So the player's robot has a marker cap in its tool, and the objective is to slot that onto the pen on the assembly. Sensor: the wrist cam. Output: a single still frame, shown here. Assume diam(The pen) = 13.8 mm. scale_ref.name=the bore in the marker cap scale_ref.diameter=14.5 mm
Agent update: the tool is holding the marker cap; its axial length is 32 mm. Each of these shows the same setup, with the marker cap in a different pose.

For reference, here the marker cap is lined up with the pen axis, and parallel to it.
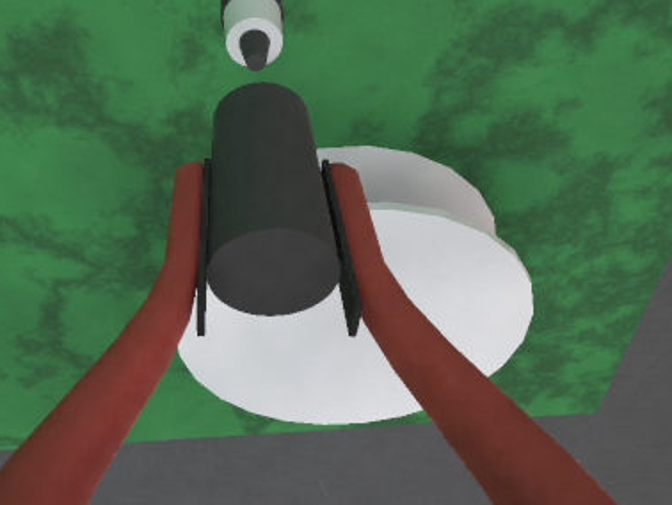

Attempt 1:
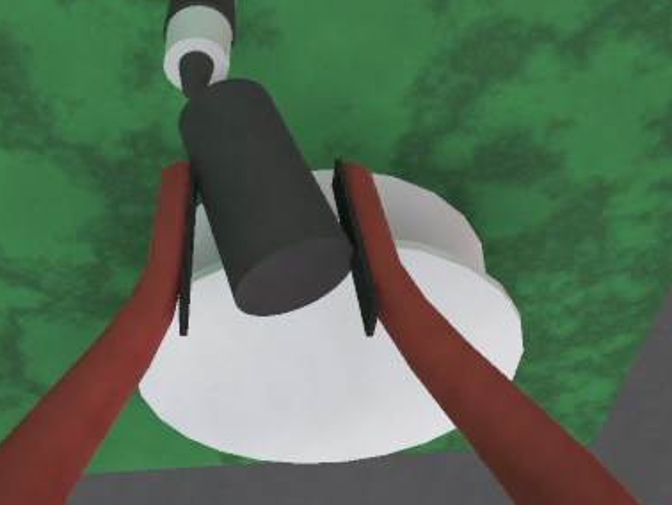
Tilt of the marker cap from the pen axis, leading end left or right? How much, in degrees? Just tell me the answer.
Left, 17°

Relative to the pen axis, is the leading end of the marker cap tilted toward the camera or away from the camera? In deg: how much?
Toward, 6°
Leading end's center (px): [225, 115]

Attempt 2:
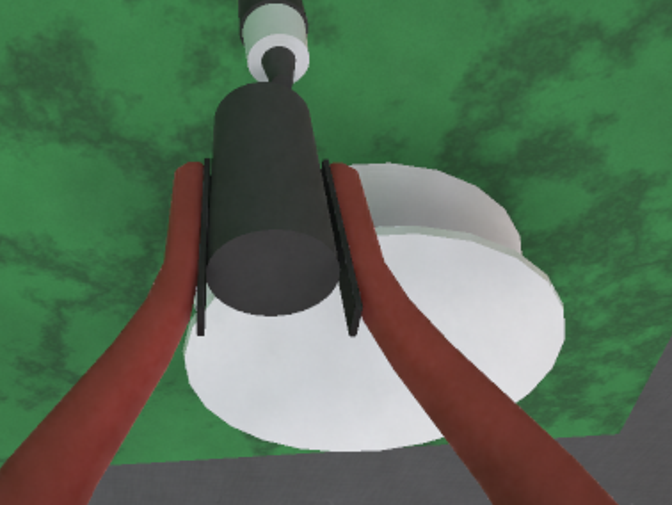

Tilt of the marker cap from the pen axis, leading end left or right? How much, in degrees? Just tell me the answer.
Right, 1°

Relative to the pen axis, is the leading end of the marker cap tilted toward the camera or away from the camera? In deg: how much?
0°
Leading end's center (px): [262, 120]

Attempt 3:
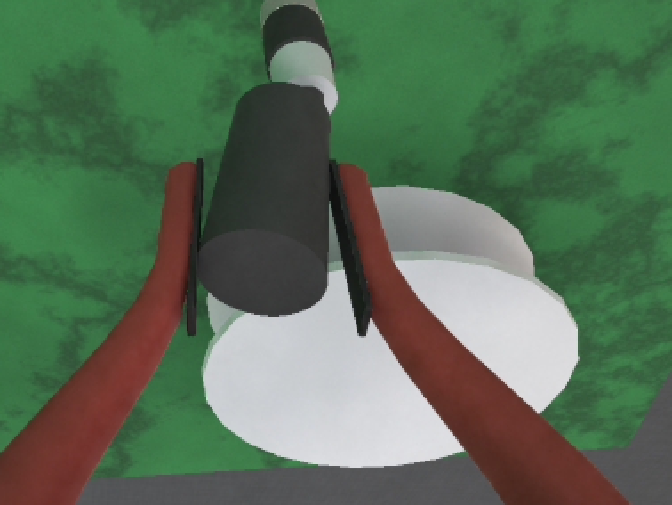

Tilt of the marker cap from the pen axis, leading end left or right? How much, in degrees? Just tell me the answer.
Right, 10°
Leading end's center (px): [281, 120]
